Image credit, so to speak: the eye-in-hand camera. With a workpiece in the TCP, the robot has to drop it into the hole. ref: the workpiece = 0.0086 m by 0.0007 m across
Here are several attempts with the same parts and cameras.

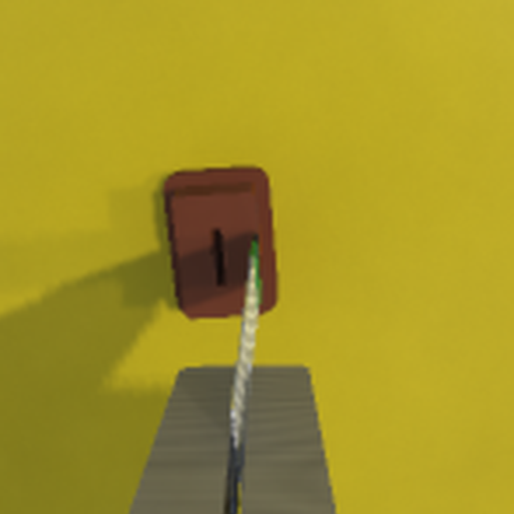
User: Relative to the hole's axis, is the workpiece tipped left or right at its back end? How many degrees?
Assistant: 0 degrees

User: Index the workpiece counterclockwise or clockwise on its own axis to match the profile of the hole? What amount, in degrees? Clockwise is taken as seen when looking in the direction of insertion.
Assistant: 0 degrees

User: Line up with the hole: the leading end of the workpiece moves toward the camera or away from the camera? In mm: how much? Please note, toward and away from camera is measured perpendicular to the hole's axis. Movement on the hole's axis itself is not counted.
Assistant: away, 1.4 mm

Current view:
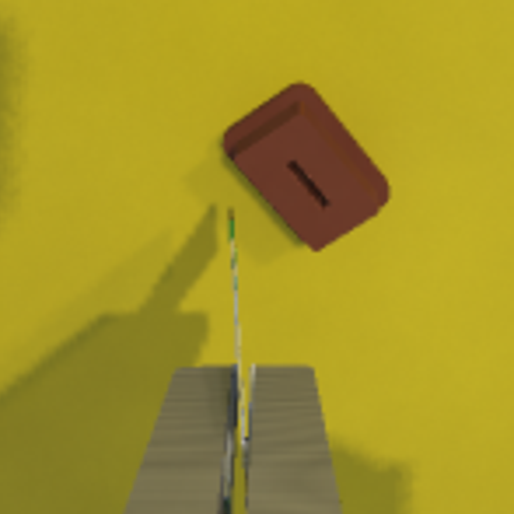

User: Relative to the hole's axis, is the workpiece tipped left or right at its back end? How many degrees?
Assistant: right, 4 degrees

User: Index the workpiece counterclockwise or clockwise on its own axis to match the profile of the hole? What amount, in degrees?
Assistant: counterclockwise, 35 degrees

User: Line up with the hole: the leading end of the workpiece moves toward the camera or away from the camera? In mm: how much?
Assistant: toward, 7.7 mm

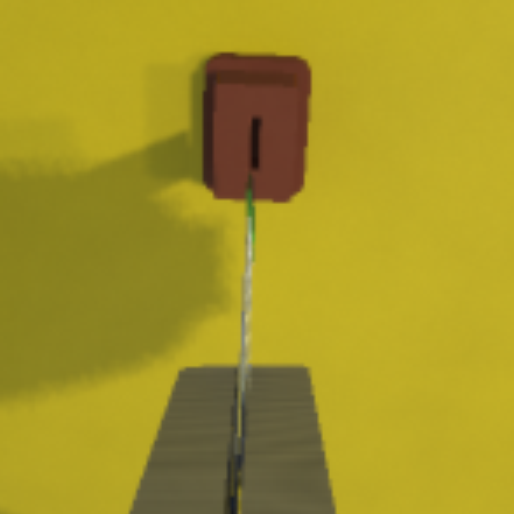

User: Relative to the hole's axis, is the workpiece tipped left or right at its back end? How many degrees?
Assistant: right, 1 degree

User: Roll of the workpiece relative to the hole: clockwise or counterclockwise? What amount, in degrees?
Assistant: counterclockwise, 4 degrees

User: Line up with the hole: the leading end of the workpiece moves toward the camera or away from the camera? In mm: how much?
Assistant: toward, 2.7 mm

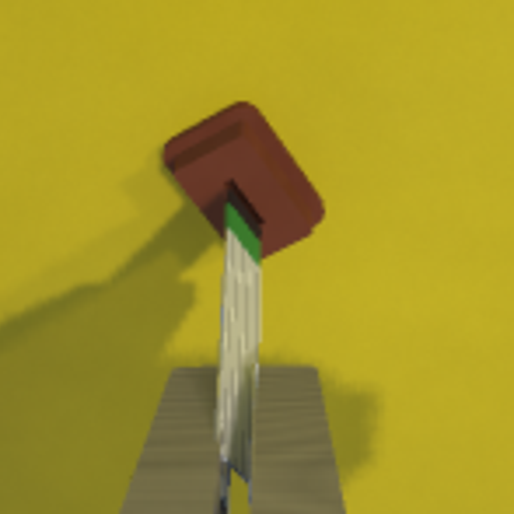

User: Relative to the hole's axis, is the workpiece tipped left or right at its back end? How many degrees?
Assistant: 0 degrees

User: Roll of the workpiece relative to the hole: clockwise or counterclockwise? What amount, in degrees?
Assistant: 0 degrees

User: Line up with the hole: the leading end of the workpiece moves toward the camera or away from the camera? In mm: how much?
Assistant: 0.0 mm

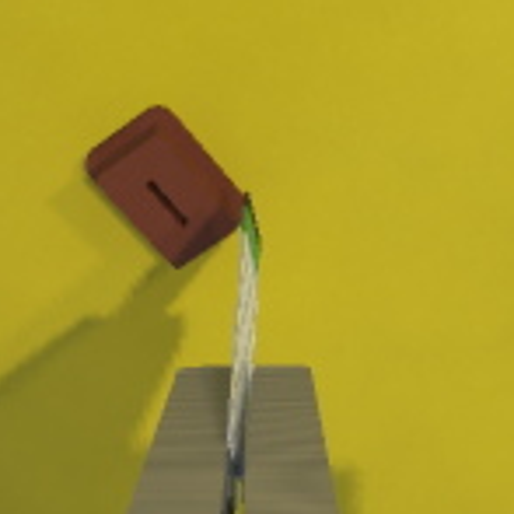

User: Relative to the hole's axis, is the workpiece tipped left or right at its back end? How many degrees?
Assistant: left, 4 degrees

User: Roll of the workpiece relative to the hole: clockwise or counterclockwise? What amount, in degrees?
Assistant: clockwise, 24 degrees

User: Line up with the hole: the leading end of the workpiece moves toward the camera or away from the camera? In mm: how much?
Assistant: away, 1.0 mm

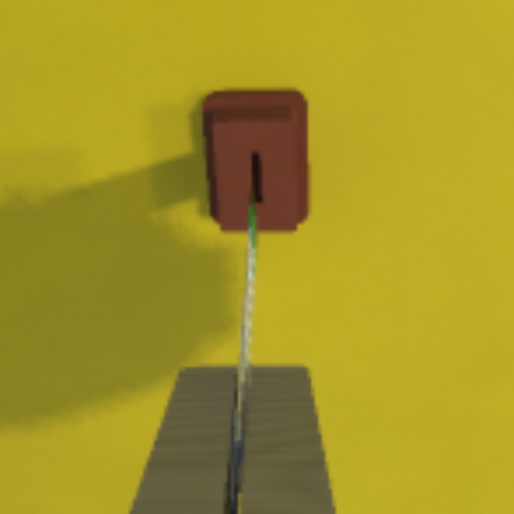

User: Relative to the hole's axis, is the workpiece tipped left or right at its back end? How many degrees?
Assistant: 0 degrees

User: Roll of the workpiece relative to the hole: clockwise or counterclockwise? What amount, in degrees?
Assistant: 0 degrees

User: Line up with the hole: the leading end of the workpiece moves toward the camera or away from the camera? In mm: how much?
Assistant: 0.0 mm

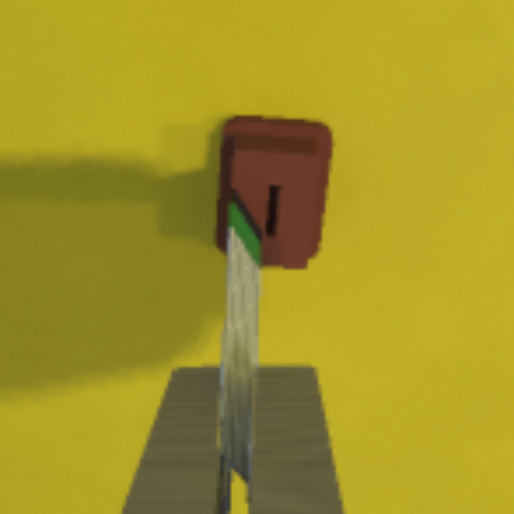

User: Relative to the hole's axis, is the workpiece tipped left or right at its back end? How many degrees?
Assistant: right, 1 degree

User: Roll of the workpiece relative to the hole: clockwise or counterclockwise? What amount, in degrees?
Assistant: counterclockwise, 32 degrees

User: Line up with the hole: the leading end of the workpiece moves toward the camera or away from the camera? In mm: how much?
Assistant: away, 0.5 mm

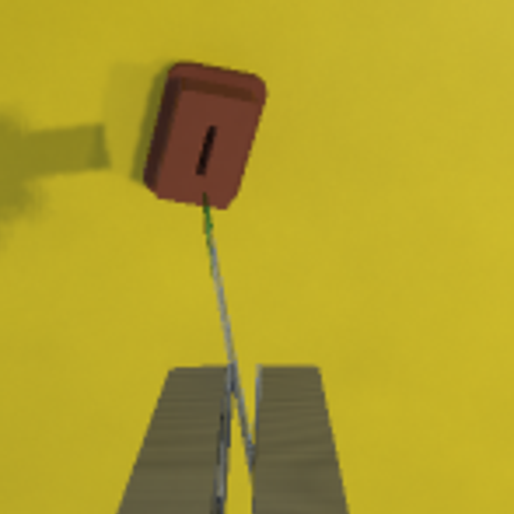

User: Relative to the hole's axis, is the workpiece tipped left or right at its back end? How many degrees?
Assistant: right, 2 degrees

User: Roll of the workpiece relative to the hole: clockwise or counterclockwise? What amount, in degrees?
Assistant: counterclockwise, 17 degrees

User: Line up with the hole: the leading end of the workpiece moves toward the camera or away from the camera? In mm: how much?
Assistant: toward, 0.9 mm
